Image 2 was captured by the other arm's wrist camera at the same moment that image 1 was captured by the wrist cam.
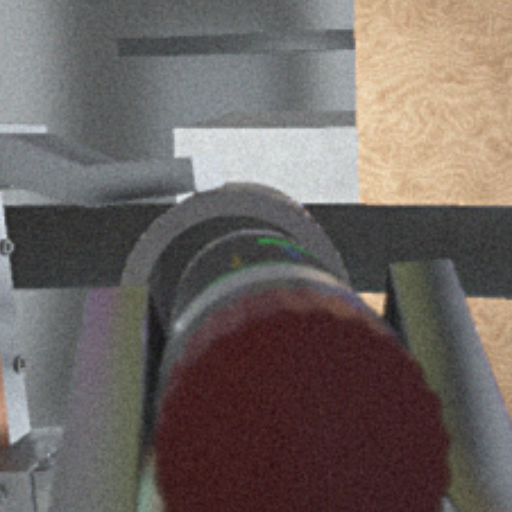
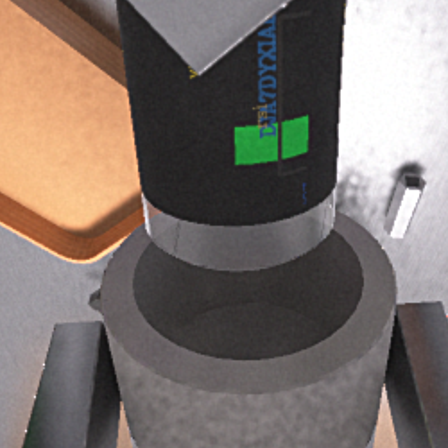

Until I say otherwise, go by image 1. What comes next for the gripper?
Swing the gripped jar's back end 4° left, pivoting on its leading end. Shift the gripped jar 4 mm left. Then push it straight in.

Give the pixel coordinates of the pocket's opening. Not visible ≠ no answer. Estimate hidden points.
(234, 307)

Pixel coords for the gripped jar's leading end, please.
(253, 307)

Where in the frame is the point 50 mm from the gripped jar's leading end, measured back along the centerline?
(279, 384)

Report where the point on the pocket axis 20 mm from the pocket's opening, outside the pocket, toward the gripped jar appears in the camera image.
(231, 331)

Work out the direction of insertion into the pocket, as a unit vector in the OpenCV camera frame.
[0.03, 0.08, 1.00]

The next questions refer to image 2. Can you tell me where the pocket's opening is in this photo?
(247, 269)

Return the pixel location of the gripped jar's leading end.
(239, 222)

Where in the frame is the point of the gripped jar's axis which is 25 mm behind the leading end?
(234, 84)

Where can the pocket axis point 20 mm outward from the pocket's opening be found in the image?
(244, 172)

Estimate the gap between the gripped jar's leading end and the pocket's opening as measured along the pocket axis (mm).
7 mm

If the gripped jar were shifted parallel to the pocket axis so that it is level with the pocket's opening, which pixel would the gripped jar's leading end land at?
(241, 253)

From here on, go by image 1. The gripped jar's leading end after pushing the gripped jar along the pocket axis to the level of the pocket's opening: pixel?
(254, 300)
